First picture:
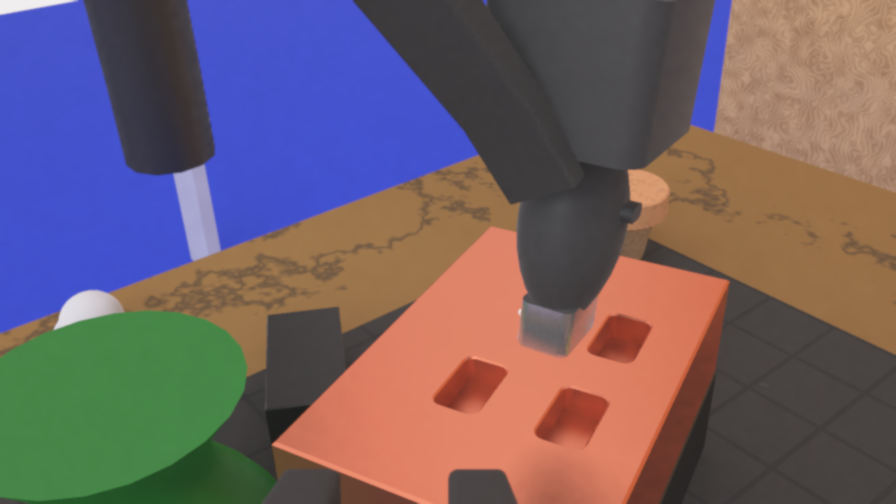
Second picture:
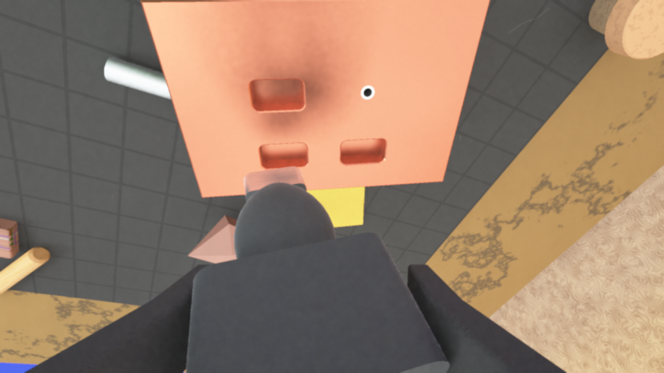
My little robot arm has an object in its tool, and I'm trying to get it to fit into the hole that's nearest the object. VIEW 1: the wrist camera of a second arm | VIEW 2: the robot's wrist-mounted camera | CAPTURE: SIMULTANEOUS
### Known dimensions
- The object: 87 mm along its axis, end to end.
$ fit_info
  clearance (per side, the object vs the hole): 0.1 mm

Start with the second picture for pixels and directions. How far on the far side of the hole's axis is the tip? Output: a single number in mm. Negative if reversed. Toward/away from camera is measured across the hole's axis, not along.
-4.0
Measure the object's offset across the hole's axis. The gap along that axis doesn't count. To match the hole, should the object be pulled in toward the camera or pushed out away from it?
Pushed out
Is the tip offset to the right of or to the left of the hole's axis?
left
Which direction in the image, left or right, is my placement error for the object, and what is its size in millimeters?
Left, 4.2 mm
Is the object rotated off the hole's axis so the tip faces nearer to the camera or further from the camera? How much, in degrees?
nearer, 1°
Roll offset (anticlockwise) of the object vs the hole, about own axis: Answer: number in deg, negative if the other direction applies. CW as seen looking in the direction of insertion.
0
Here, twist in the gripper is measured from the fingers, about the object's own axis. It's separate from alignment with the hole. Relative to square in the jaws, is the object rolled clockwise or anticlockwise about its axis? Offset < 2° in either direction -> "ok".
ok
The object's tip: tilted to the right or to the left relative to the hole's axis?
left
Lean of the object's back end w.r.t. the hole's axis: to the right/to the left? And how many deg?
right, 9°
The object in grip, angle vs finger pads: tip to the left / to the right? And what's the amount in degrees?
left, 16°
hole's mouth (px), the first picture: (572, 416)
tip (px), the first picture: (555, 334)
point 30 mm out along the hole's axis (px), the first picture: (578, 326)
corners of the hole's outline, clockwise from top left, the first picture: (564, 384), (611, 398), (581, 451), (532, 434)
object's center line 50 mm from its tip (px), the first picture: (584, 146)
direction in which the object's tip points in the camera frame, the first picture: [-0.08, 0.91, 0.40]
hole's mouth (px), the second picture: (284, 156)
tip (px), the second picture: (273, 182)
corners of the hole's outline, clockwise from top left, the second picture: (258, 145), (306, 143), (308, 167), (262, 169)
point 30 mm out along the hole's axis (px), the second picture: (283, 192)
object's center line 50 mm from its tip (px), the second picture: (295, 281)
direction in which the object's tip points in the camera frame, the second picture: [-0.27, -0.60, 0.75]
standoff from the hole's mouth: 28.3 mm
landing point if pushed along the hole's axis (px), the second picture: (275, 149)
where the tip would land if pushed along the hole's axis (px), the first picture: (552, 419)
